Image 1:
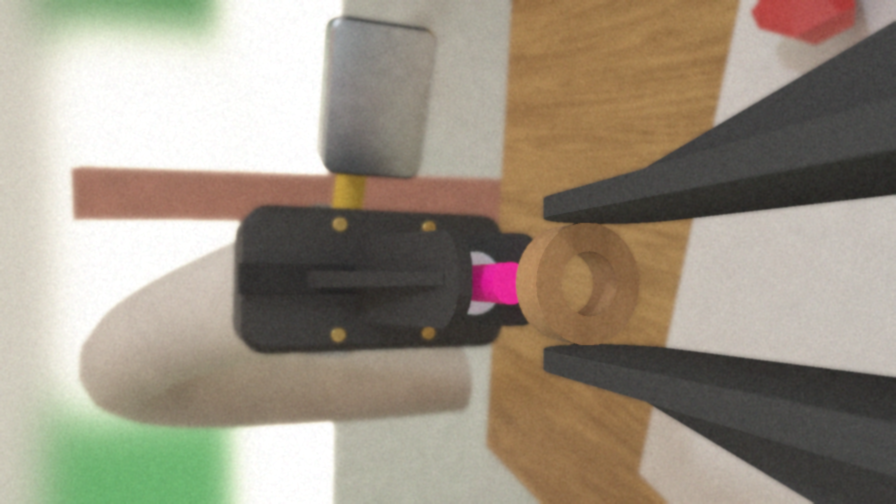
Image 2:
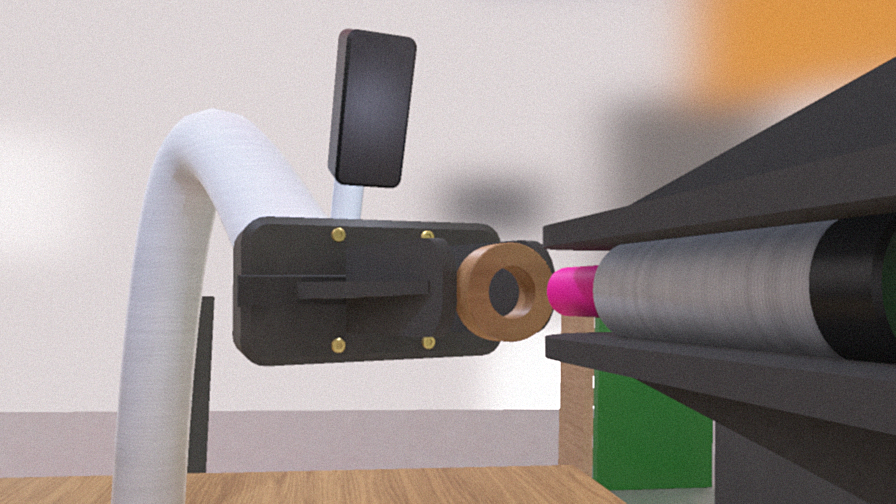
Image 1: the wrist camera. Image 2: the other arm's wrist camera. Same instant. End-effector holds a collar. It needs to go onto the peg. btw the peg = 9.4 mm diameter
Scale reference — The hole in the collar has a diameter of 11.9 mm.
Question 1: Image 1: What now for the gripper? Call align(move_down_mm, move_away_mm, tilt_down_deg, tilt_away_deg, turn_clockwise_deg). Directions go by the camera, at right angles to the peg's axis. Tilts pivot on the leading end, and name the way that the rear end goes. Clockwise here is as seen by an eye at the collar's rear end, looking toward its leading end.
align(0.0, 0.0, 0, 0, 0)
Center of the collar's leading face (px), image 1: [566, 283]
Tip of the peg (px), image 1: [511, 283]
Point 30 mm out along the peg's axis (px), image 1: [588, 283]
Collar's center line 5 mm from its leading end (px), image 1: [581, 283]
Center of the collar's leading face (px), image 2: [512, 292]
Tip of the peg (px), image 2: [568, 291]
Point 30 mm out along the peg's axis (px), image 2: [498, 292]
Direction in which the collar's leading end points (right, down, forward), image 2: [0.38, -0.06, -0.92]
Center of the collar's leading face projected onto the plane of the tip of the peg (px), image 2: [568, 291]
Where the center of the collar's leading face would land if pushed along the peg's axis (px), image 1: [511, 283]
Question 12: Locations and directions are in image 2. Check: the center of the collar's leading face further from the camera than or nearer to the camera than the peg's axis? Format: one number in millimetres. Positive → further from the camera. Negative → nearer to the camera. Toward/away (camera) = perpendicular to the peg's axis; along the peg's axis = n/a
0.0
